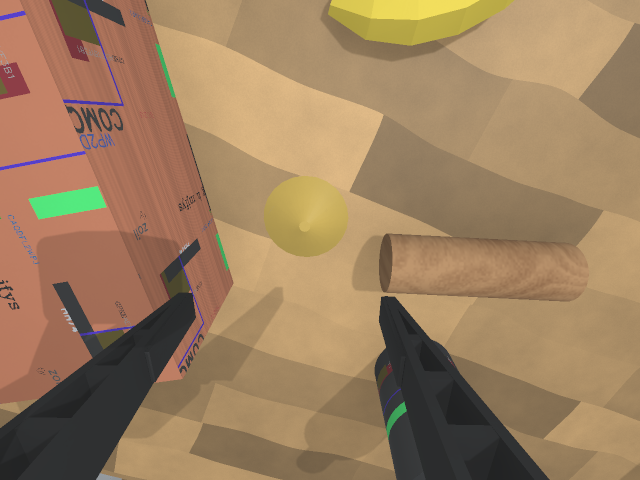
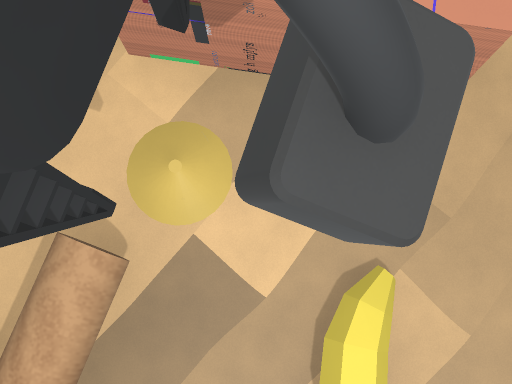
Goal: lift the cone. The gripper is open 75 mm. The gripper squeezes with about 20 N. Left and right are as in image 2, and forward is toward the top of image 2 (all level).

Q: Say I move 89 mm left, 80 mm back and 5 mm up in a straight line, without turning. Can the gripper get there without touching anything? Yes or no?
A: Yes
